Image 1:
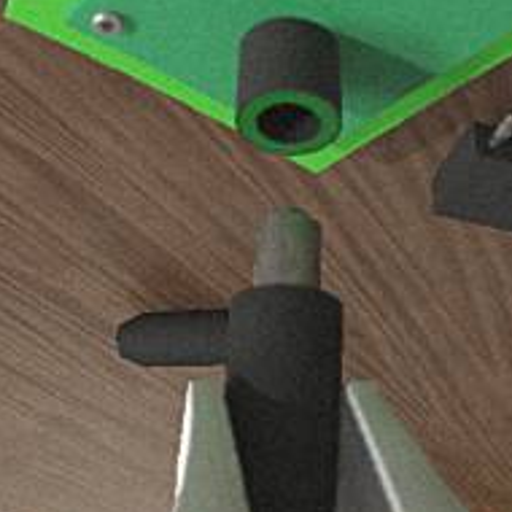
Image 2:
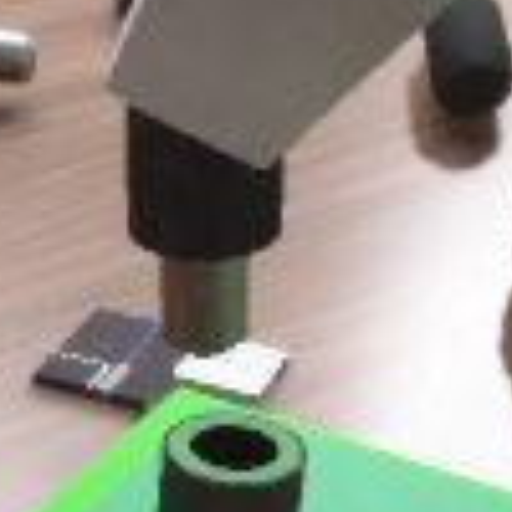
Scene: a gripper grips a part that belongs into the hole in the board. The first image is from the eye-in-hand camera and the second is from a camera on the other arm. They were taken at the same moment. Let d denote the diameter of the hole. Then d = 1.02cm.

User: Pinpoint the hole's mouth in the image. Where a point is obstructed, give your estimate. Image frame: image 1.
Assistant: (288, 123)
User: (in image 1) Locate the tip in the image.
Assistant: (289, 218)
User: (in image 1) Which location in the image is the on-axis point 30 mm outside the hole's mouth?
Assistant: (282, 299)
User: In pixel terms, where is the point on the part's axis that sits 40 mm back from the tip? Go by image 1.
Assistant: (276, 488)
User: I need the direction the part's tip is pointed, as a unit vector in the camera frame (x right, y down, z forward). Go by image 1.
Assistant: [0.12, -0.95, 0.28]
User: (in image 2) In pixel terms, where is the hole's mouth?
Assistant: (234, 447)
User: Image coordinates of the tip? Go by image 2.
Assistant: (204, 342)
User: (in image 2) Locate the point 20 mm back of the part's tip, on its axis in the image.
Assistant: (204, 174)
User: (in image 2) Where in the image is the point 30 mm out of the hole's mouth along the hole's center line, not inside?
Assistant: (259, 204)
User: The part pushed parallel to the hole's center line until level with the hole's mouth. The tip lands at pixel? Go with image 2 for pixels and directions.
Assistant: (194, 452)
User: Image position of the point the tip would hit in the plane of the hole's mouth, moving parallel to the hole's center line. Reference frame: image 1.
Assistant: (291, 143)
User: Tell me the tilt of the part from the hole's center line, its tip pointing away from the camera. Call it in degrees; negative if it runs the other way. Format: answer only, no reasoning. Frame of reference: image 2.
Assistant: 2
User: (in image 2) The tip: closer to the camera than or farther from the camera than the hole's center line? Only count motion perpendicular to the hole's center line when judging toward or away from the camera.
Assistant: closer
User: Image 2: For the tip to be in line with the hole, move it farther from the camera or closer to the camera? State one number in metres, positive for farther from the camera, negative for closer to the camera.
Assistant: 0.0018
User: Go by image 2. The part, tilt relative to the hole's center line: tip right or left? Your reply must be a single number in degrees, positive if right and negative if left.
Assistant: 4
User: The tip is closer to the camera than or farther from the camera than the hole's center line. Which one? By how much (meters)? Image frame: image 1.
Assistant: farther, 0.0048 m
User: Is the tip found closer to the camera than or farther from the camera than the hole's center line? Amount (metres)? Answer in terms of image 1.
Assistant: farther, 0.0048 m
